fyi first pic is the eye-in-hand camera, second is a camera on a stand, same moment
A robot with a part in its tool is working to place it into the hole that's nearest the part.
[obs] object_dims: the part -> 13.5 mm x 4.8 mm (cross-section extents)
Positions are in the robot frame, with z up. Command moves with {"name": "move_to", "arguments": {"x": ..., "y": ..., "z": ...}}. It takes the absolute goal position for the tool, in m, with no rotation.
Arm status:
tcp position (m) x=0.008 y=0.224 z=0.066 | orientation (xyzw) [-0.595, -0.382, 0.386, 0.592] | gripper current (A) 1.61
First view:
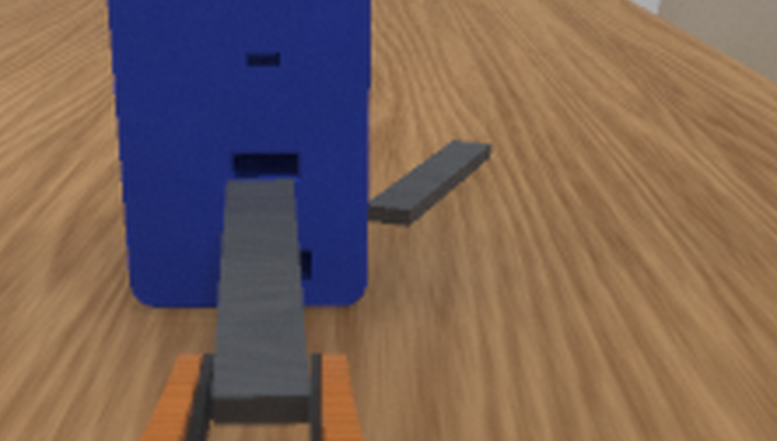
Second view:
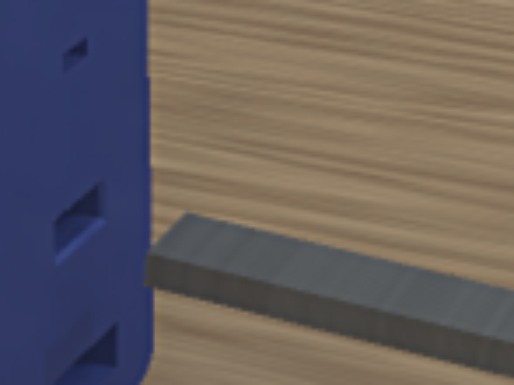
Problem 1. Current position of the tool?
x=0.008 y=0.224 z=0.066
